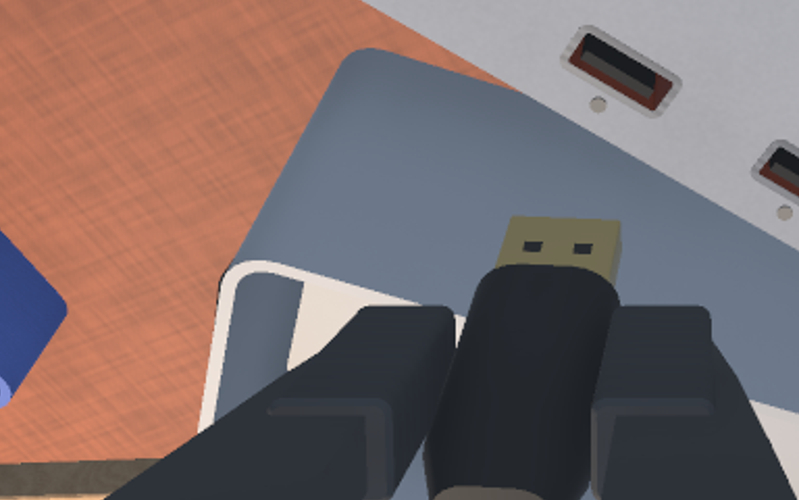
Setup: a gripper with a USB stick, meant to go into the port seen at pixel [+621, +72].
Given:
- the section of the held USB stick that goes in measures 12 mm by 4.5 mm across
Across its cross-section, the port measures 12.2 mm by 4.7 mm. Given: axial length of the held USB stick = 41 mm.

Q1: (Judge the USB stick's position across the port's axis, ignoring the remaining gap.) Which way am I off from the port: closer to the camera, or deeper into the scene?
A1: Deeper into the scene.

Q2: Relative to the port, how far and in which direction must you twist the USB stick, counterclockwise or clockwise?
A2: Twist it 33° clockwise.

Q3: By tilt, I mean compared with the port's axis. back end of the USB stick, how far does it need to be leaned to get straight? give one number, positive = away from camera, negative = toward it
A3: -3°

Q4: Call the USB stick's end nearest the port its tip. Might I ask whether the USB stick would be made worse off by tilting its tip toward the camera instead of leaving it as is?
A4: Yes

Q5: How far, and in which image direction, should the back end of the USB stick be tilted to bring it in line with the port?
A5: 3° to the right

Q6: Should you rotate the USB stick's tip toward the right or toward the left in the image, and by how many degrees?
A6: Toward the left, 3°

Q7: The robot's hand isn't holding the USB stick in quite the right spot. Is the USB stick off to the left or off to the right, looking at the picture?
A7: It's off to the left.

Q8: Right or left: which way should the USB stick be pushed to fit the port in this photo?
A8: It should be pushed to the right.
